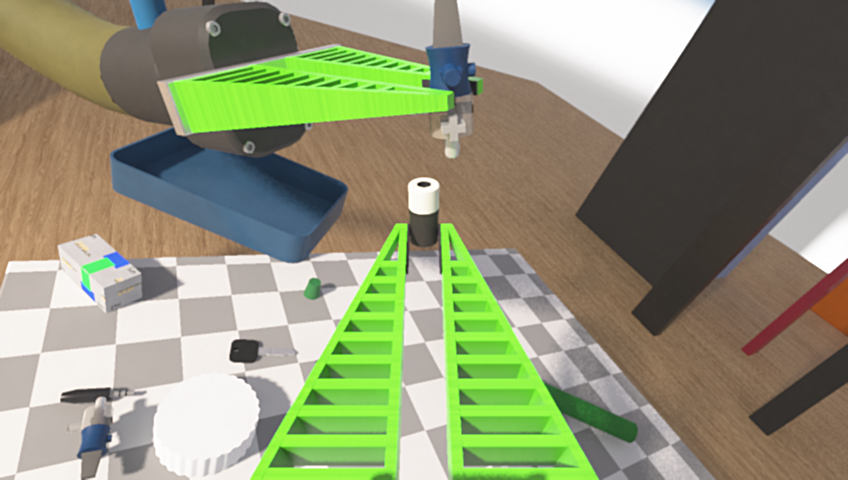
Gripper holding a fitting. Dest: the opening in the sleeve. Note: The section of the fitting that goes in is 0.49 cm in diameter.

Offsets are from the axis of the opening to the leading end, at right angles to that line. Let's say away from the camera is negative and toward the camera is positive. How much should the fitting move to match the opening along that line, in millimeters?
-1.6 mm

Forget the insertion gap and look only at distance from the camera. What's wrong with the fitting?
Too close to the camera.

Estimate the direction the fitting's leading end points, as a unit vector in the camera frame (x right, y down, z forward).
[0.08, 0.86, 0.51]

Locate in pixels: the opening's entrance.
(424, 184)

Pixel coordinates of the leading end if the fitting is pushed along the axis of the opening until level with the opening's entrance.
(451, 186)

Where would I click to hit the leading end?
(452, 156)

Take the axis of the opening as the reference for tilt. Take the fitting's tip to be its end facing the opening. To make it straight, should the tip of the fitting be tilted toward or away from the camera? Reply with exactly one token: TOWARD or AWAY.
AWAY

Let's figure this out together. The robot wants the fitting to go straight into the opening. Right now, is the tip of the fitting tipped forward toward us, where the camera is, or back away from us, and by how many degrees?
Forward toward us, 3 degrees.

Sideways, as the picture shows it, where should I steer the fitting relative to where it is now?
Further left

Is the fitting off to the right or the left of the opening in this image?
The right

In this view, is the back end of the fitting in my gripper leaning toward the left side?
Yes

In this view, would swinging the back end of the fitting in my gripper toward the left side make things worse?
Yes
